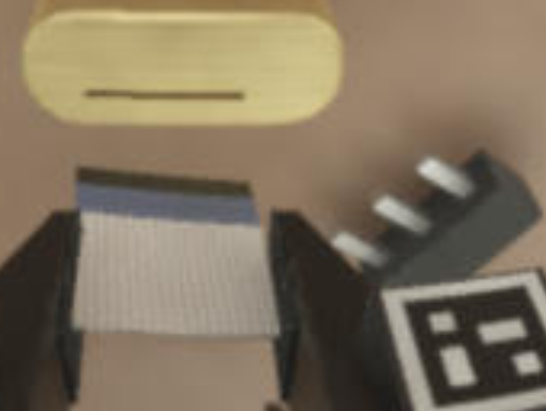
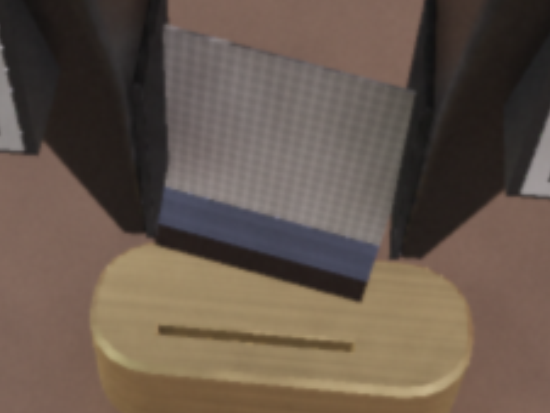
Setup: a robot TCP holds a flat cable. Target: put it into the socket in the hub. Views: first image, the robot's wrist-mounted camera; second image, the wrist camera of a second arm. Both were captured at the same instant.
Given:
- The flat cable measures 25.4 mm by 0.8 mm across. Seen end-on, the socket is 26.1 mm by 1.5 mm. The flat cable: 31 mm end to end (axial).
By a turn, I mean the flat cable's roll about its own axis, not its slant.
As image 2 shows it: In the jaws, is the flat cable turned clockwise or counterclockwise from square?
Clockwise
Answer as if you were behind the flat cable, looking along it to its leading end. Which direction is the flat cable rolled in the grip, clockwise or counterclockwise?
Clockwise
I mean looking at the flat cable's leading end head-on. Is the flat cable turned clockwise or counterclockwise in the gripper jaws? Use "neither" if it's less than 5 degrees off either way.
Counterclockwise
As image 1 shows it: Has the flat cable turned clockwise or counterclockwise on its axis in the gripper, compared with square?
Clockwise
